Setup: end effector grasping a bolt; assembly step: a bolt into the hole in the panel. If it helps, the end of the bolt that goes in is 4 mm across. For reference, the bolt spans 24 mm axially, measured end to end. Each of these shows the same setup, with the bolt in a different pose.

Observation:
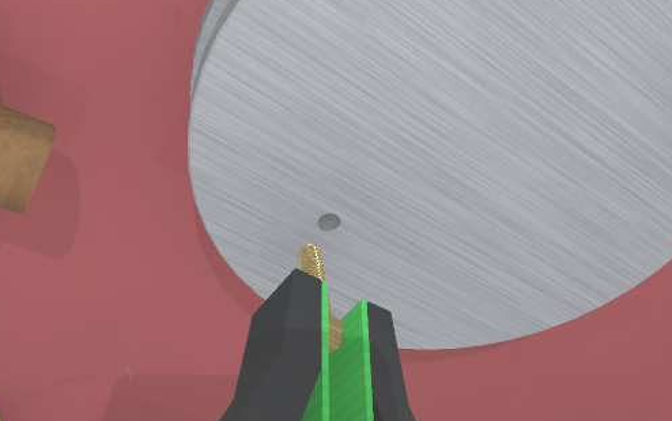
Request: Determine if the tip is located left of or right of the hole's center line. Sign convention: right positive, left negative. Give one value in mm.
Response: -4.3

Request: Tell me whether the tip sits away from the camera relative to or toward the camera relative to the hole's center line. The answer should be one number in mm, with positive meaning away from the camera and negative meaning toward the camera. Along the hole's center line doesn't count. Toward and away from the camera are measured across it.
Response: 4.8

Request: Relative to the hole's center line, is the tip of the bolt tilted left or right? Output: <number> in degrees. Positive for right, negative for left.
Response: -1

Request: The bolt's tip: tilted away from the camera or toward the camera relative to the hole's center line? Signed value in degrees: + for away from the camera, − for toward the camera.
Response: 7
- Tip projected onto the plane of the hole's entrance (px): (308, 244)

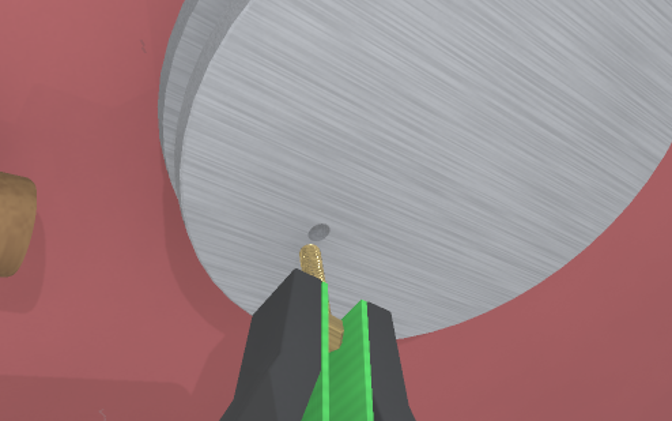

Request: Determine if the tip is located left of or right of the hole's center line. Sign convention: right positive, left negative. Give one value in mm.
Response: -3.1

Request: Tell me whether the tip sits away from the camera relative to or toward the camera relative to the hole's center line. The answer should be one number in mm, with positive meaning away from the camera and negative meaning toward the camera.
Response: 2.2

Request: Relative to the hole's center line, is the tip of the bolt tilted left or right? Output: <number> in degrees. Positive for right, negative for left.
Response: 10

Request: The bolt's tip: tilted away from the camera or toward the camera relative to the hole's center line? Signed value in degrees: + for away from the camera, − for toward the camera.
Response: 13
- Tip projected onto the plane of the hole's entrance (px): (307, 247)

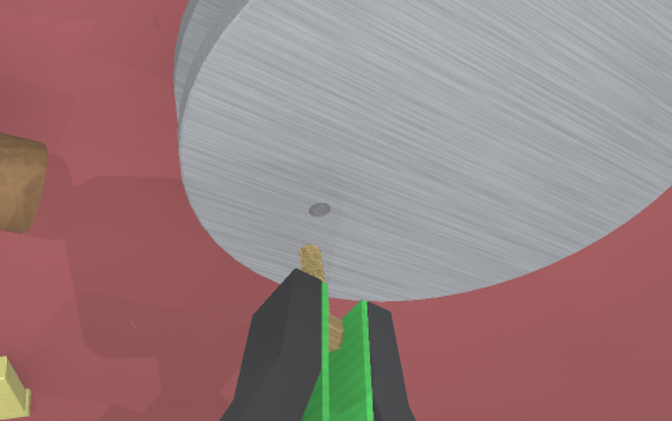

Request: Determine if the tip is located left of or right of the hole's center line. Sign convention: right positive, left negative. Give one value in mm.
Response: -3.4

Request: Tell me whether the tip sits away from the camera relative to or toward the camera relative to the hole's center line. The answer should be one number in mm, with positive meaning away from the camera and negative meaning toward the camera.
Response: 1.0

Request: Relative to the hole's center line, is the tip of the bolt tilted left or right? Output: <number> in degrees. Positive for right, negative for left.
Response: 1

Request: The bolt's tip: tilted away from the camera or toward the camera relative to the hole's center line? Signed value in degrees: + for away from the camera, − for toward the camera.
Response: 19
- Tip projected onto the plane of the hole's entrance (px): (302, 216)

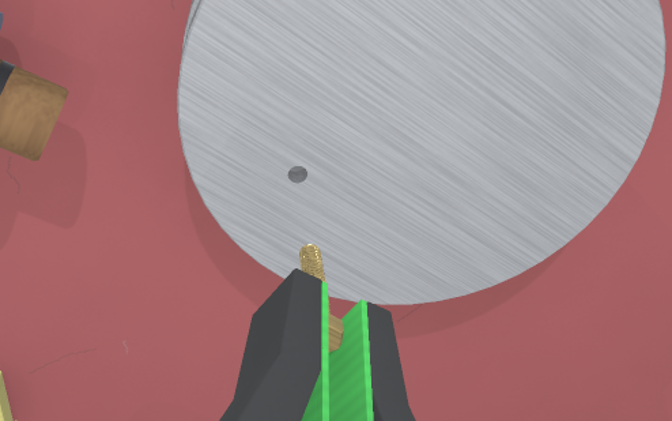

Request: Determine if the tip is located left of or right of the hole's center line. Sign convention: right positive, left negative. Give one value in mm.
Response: 0.0

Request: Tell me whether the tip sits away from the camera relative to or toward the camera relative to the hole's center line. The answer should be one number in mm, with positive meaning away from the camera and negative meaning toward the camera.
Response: 0.0

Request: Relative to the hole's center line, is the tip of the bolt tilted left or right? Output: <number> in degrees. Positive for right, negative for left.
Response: 0

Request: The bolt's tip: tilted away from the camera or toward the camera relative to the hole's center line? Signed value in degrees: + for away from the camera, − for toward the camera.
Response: 0
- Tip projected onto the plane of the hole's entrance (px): (297, 174)

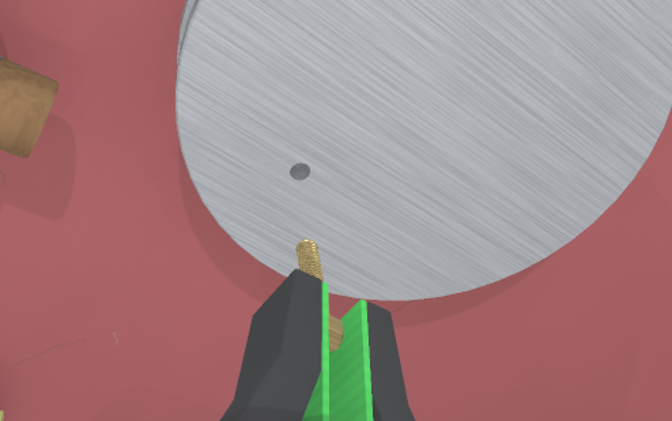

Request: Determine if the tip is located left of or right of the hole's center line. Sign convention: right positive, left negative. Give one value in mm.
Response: -1.4

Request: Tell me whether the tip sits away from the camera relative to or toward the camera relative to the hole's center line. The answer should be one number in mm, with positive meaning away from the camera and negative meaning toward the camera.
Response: 1.2

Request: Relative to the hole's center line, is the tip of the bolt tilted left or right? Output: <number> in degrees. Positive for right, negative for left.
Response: 0

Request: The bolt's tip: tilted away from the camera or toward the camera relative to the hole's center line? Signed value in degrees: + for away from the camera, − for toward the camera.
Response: 0
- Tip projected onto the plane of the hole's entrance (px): (294, 177)

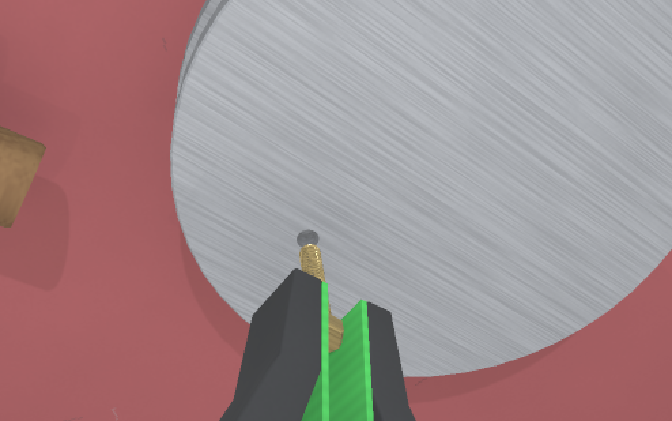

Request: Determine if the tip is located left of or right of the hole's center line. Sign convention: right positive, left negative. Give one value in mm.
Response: 0.0

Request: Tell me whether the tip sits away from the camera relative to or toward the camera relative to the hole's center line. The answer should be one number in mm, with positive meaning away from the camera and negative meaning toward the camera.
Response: 0.0

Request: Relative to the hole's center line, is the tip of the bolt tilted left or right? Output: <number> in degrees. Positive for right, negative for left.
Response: 0

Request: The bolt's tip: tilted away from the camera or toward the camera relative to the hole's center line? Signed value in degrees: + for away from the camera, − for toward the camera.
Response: 0
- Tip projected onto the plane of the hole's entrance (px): (307, 239)

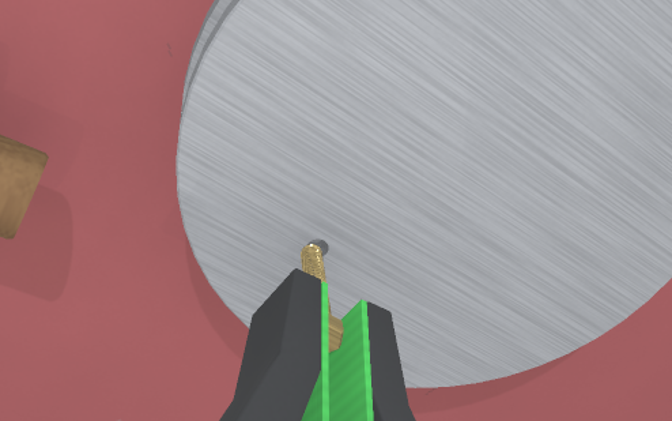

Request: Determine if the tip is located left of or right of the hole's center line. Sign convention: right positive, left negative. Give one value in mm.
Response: -1.2

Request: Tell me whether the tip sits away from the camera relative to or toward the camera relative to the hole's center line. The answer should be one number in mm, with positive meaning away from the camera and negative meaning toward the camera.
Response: 0.5

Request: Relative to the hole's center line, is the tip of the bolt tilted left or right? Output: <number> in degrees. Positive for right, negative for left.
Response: 1

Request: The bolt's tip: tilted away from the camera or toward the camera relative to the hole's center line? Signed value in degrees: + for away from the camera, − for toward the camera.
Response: 0
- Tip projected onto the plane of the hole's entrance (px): (311, 252)
